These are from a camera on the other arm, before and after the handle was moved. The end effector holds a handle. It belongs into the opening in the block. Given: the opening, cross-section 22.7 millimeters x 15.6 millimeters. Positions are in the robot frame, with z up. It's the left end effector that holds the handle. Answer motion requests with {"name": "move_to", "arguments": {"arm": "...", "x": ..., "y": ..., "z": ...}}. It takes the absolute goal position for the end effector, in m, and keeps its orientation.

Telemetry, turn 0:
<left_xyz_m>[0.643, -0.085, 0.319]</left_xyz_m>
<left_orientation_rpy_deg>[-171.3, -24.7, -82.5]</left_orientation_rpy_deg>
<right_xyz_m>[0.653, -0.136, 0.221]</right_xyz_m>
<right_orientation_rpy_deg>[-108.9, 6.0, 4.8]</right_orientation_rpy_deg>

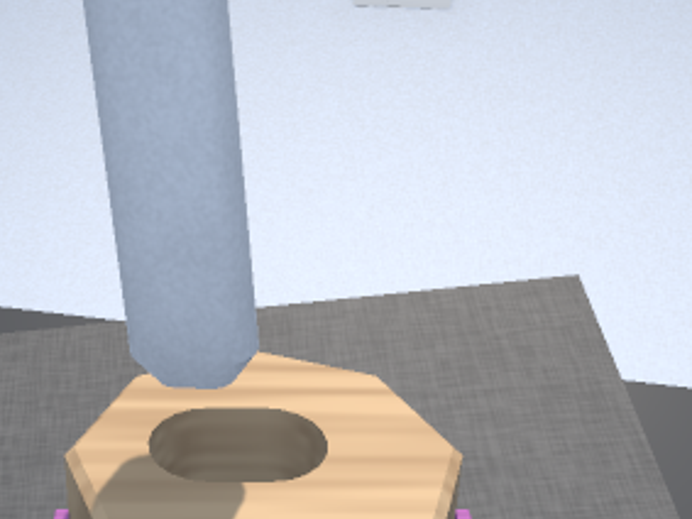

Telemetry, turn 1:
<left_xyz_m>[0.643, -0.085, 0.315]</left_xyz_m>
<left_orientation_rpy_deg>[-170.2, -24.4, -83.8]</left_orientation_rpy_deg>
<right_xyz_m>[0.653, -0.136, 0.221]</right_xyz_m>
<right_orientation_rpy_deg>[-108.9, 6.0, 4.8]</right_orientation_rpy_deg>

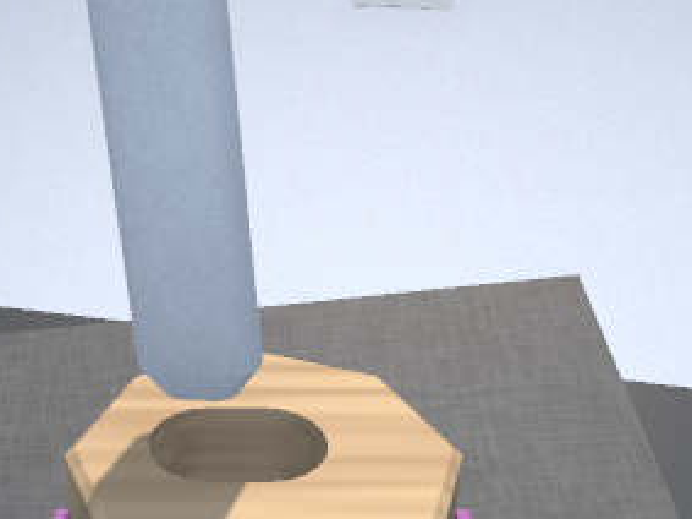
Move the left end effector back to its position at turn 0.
{"name": "move_to", "arguments": {"arm": "left", "x": 0.643, "y": -0.085, "z": 0.319}}
